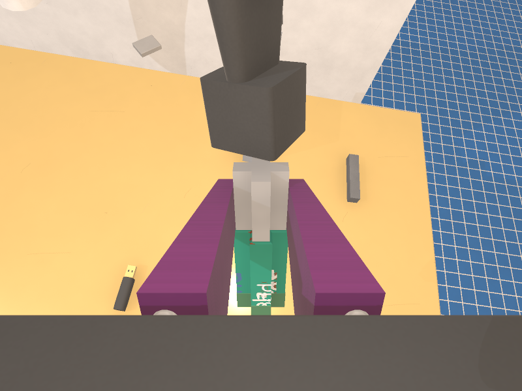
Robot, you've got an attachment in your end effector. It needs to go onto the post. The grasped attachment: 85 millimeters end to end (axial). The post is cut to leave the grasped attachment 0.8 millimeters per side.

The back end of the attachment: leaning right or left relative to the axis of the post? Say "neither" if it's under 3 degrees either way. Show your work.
Leading end at (259, 138)
30 mm back along its center line: (253, 50)
If it were straight, that would be at (259, 49)
The difference has a component of 6.1 px left
At about 3.24 px/mm, that's 6.1 / 3.24 = 1.9 mm
Its back end leans asin(1.9 / 30) = 4° that way, so its leading end points right
Answer: left
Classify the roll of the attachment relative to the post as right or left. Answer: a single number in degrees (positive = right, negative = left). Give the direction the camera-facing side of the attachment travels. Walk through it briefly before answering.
Across its leading end, its midline runs from (229, 132) to (291, 145)
Matched to the post, that would run from (223, 140) to (295, 136)
So it's rolled about 30° left
Answer: -30
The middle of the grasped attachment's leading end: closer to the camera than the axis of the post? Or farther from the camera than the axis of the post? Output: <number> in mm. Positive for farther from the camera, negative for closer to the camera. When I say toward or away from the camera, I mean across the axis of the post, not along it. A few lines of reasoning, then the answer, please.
Leading end at (259, 138), post at (261, 166)
Gap along the axis ≈ 10.0 mm
Pushed straight on, it lands at (259, 162)
Its miss has a component of 4.1 px farther from the camera
Scale that way ≈ 1.33 px/mm
Offset = 4.1 / 1.33 = 3.1 mm
Answer: +3.1
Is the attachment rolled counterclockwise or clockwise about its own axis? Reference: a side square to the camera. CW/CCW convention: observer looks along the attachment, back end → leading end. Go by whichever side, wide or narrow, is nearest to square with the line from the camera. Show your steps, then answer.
Across its leading end, its midline runs from (229, 132) to (291, 145)
Square to the camera, that would run from (223, 140) to (295, 135)
So it's rolled about 32° clockwise
Answer: clockwise
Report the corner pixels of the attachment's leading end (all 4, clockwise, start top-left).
(209, 147), (247, 119), (307, 129), (274, 162)
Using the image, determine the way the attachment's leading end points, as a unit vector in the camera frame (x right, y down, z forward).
[0.06, 0.80, 0.59]
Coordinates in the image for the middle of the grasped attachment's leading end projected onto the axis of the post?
(261, 142)
